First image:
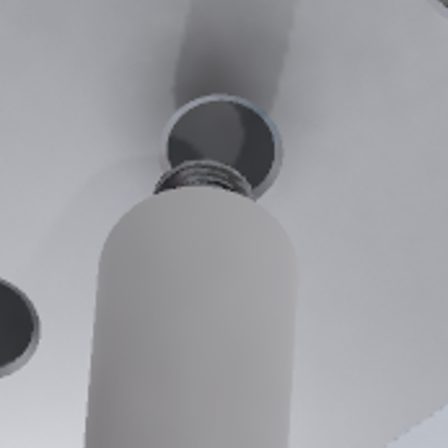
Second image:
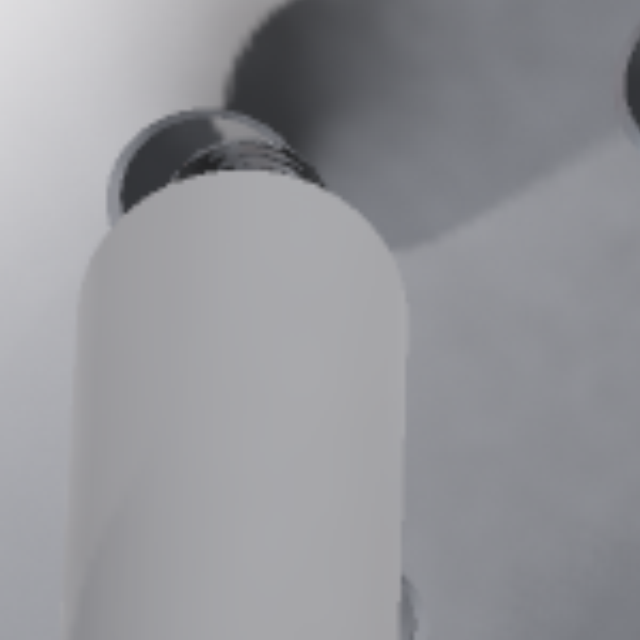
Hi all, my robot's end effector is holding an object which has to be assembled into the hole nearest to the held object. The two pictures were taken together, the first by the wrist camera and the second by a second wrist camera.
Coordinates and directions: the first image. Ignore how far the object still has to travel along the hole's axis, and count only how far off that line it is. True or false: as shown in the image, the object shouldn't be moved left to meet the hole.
True
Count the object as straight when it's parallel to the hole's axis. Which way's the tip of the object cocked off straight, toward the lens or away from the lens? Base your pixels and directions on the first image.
Toward
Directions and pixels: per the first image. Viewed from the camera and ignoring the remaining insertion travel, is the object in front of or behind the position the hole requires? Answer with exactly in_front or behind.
behind
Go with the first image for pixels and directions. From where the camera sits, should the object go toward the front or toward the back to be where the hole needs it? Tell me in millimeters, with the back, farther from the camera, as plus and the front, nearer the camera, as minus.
-4.6 mm
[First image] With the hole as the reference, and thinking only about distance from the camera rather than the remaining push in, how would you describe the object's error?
Further from the camera than the target
